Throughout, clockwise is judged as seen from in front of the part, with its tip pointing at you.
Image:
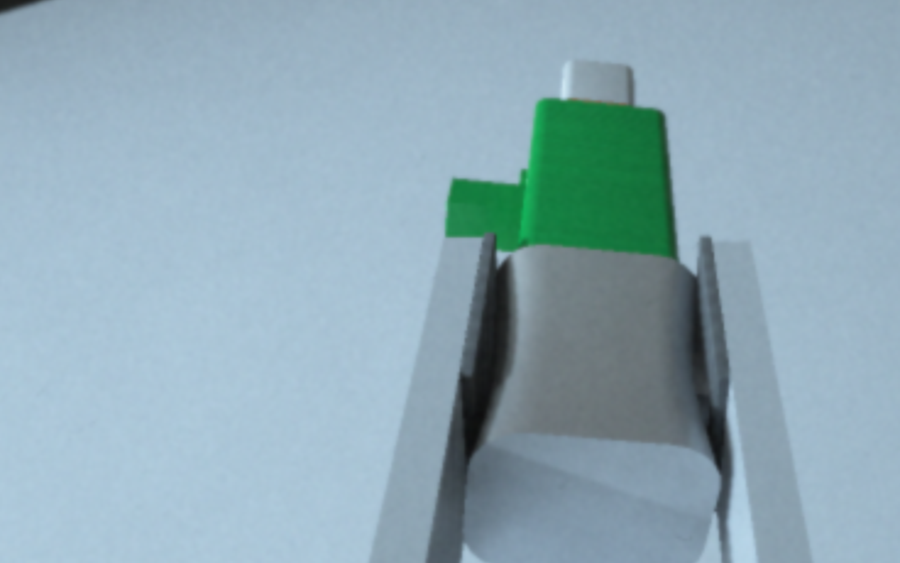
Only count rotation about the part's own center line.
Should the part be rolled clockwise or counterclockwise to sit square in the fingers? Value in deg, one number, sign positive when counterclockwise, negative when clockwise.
-5.9
